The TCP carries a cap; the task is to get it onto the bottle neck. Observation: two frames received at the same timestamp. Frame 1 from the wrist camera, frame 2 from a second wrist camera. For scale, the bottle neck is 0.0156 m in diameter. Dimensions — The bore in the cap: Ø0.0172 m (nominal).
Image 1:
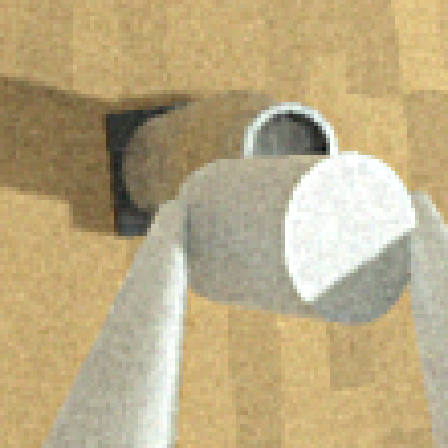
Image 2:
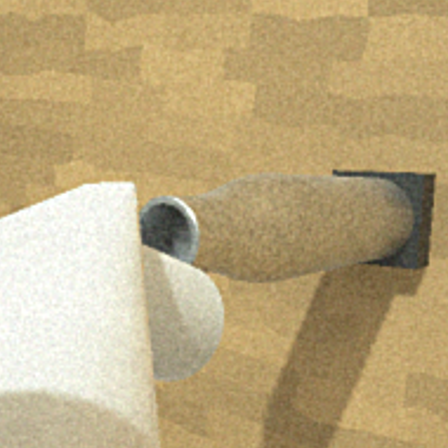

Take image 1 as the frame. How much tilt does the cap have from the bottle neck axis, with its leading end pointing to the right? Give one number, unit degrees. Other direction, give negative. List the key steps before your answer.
Leading end at (229, 230)
20 mm back along its center line: (307, 234)
If it were straight, that would be at (262, 234)
The difference has a component of 47.6 px to the right
At about 7.56 px/mm, that's 47.6 / 7.56 = 6.3 mm
Its tail end leans asin(6.3 / 20) = 18° that way, so its leading end points to the left
Answer: -18
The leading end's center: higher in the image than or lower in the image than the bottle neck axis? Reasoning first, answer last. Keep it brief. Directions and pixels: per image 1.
Leading end at (229, 230), bottle neck at (291, 152)
Gap along the axis ≈ 9.4 mm
Pushed straight on, it lands at (216, 228)
Its miss has a component of 75.7 px toward the bottom of the picture
Scale that way ≈ 6.76 px/mm
Offset = 75.7 / 6.76 = 11.2 mm
Answer: Lower
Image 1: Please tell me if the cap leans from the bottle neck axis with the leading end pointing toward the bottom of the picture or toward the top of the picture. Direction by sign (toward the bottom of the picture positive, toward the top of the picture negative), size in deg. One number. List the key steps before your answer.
Leading end at (229, 230)
20 mm back along its center line: (307, 234)
If it were straight, that would be at (262, 234)
The difference has a component of 0.4 px toward the bottom of the picture
At about 8.15 px/mm, that's 0.4 / 8.15 = 0.0 mm
Its tail end leans asin(0.0 / 20) = 0° that way
Answer: 0
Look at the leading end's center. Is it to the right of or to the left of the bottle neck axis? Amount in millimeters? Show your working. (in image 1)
Leading end at (229, 230), bottle neck at (291, 152)
Gap along the axis ≈ 9.4 mm
Pushed straight on, it lands at (216, 228)
Its miss has a component of 74.8 px to the left
Scale that way ≈ 6.37 px/mm
Offset = 74.8 / 6.37 = 11.7 mm
Answer: Left, 11.7 mm
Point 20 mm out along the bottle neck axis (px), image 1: (328, 148)
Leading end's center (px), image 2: (172, 321)
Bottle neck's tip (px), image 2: (164, 237)
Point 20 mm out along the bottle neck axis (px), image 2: (89, 244)
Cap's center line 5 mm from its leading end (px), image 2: (156, 317)
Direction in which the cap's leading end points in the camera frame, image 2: [0.50, 0.23, 0.84]
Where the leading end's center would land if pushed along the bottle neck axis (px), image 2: (203, 313)
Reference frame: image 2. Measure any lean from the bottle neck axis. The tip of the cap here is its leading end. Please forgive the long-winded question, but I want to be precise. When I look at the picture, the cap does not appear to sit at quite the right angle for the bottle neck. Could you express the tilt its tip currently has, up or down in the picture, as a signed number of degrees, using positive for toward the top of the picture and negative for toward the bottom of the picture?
-17°
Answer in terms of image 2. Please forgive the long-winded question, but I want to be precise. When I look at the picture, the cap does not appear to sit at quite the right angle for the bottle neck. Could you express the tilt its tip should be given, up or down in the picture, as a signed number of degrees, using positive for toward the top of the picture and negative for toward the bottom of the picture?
+17°
